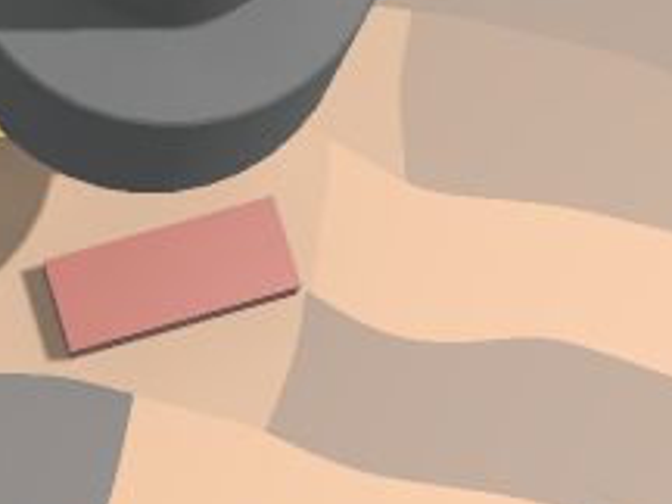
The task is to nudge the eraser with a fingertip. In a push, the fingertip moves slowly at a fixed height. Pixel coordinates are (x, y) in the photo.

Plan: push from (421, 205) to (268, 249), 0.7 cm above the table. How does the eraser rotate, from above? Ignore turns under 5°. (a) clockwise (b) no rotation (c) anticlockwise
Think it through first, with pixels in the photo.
In the photo, it goes mostly left.
The center of mass is at (170, 278).
The push's line passes through the center of mass.
Pushing left, through the center of mass, slides it with almost no turn.
Answer: b
